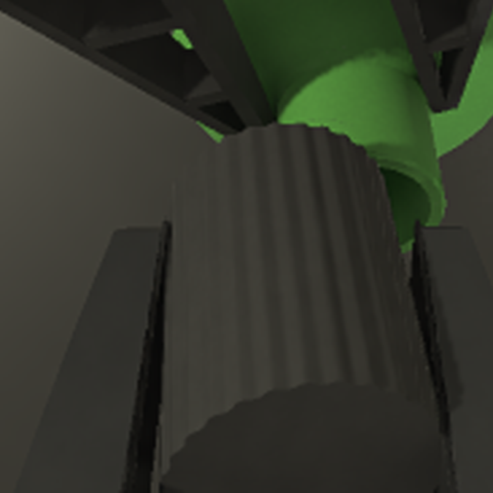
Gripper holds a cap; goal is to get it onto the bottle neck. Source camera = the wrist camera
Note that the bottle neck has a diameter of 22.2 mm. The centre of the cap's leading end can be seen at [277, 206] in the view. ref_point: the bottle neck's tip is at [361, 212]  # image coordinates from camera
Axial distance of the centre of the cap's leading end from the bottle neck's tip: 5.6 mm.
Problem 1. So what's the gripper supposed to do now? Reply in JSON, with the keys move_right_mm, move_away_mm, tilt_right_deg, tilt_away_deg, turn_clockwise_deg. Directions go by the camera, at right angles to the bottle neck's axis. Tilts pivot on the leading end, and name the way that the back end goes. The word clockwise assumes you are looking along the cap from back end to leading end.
{"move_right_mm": 10.6, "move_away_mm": 10.2, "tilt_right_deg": -5, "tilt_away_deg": 5, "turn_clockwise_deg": 0}
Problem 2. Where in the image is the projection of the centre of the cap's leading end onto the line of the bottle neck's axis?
[365, 254]
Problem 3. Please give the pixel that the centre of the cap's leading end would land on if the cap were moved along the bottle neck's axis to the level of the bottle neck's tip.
[276, 164]
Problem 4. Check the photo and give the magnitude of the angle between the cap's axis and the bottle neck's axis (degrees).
7.2
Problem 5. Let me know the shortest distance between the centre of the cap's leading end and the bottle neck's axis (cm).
1.5
